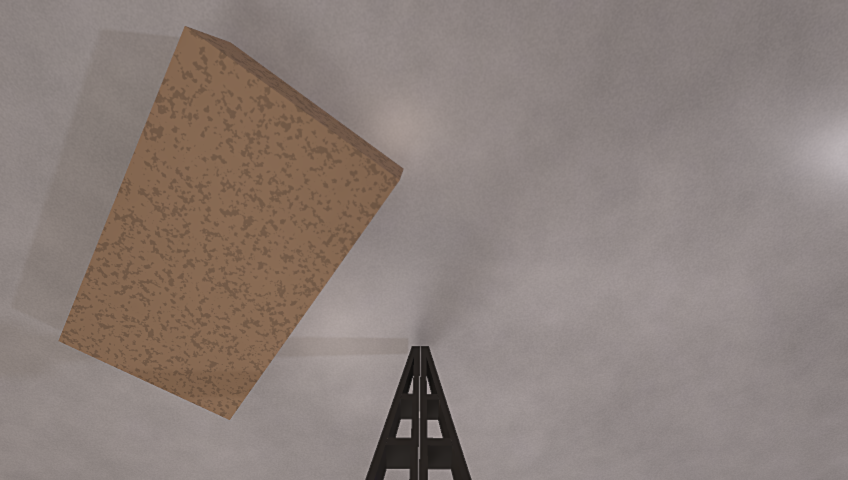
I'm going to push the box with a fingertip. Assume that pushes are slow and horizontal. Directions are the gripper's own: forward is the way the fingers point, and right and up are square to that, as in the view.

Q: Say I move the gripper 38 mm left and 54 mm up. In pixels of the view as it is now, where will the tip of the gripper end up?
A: (312, 226)

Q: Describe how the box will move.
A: It slides, and turns counterclockwise by about 20° (seen from above).

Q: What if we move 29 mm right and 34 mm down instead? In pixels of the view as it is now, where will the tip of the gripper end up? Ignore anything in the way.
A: (483, 415)

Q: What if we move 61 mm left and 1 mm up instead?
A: (269, 350)

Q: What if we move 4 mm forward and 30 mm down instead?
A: (419, 400)

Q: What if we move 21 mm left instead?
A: (369, 353)

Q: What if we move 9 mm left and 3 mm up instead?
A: (397, 348)
